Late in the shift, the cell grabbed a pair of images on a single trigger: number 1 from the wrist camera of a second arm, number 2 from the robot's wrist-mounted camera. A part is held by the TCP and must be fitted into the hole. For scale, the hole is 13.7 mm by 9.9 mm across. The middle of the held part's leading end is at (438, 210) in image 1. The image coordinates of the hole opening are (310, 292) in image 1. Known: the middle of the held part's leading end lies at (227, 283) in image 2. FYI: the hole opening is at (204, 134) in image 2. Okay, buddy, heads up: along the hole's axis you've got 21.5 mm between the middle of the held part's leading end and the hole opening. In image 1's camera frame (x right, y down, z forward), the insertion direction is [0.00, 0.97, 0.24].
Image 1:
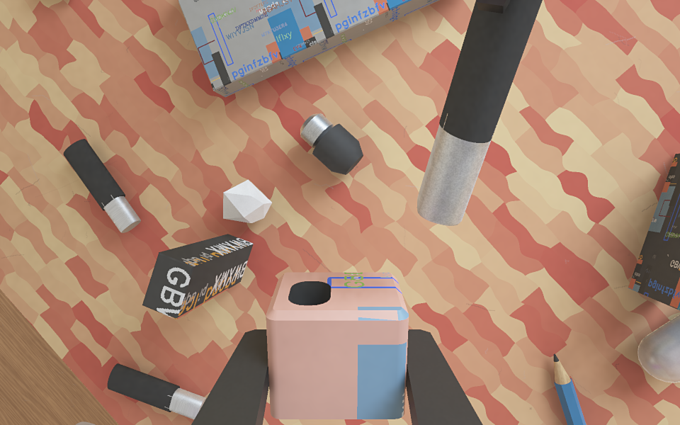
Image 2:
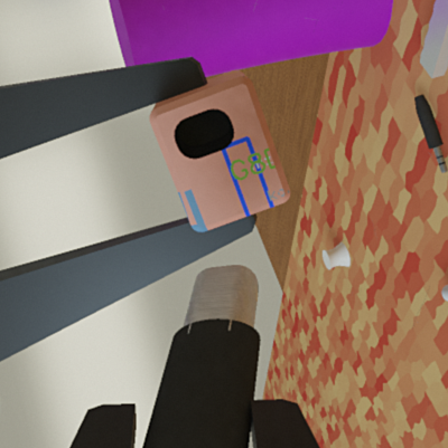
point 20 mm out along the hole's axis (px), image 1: (308, 211)
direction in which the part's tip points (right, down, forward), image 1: [-0.18, 0.87, 0.46]
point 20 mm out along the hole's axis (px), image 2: (205, 149)
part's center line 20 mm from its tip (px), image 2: (214, 346)
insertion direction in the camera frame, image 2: [-0.03, -0.27, 0.96]
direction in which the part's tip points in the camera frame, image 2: [0.13, -0.50, 0.86]
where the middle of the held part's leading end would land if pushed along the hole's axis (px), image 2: (223, 251)
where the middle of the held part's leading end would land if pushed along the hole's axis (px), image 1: (432, 303)

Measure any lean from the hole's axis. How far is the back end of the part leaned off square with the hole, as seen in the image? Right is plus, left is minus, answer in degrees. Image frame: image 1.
12°

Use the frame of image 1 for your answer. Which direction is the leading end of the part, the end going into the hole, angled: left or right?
left

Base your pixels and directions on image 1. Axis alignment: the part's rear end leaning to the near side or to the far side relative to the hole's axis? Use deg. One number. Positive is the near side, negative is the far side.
13

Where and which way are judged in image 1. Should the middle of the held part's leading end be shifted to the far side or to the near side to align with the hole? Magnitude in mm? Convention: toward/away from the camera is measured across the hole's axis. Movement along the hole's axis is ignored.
3.6 mm to the far side

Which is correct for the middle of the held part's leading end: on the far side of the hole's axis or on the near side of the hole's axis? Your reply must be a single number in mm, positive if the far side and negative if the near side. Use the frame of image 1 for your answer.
-3.6

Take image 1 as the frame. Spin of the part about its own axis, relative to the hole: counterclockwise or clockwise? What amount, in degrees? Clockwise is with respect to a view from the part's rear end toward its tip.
9° clockwise

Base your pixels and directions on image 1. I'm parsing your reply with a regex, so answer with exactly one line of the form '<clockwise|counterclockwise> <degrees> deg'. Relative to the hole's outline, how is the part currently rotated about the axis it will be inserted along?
clockwise 9 deg

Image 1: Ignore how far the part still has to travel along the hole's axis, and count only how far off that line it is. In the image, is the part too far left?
No

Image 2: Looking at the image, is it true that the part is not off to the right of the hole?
No

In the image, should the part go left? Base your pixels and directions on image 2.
Yes
